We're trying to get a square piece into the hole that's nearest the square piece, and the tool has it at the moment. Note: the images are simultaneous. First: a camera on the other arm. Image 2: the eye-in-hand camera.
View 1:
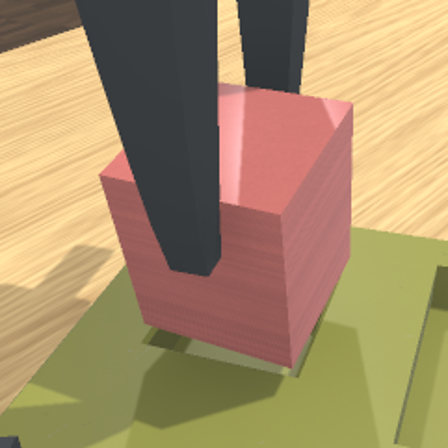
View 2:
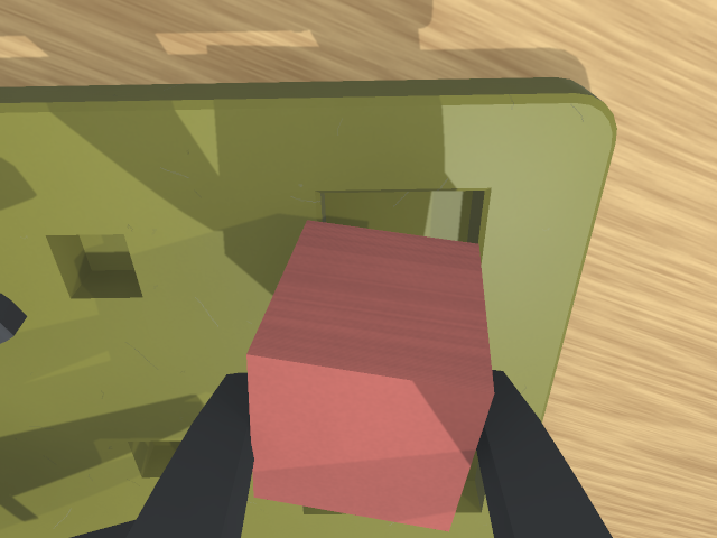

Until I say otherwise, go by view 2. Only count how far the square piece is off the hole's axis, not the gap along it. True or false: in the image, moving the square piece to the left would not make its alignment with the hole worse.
False
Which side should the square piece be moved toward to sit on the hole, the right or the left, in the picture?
right
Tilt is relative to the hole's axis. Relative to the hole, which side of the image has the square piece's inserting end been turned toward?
Right
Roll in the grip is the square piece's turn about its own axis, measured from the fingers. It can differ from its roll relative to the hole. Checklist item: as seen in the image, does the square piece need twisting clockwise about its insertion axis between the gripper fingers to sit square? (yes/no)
No
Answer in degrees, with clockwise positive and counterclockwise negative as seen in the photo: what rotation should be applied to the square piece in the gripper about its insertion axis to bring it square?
-5.7°
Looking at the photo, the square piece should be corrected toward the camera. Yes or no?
Yes
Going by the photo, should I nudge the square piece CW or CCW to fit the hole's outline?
Nudge it 5.7° CCW.
